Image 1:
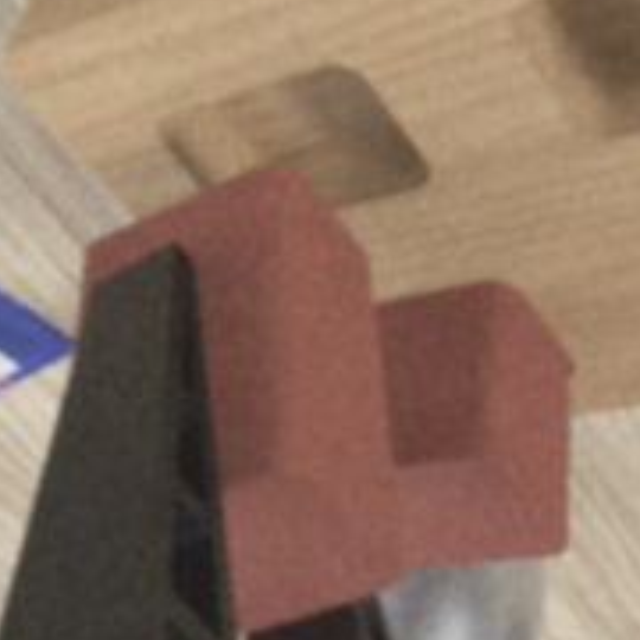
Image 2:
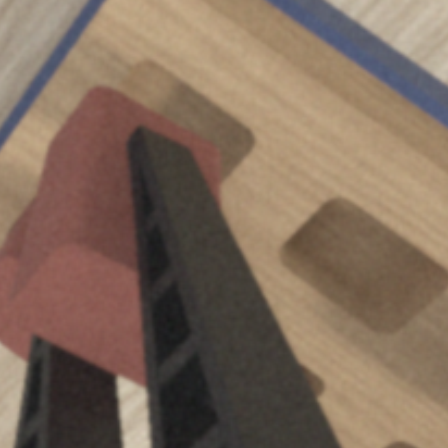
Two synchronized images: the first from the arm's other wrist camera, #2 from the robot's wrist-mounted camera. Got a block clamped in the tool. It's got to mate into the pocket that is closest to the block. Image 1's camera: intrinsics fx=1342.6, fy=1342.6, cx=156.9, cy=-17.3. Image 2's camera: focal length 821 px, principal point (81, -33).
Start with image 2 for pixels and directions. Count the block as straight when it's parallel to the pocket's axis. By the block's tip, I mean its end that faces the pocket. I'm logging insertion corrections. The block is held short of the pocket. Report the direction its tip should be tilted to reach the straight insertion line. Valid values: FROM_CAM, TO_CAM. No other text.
FROM_CAM
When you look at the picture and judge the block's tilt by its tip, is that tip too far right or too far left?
The tip is too far left.
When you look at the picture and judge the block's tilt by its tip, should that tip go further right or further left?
The tip should go further right.
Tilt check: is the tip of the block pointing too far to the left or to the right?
left
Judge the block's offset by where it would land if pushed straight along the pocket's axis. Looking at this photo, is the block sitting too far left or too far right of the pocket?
It's sitting too far left.
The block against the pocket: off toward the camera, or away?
toward the camera
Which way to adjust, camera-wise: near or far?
Far.
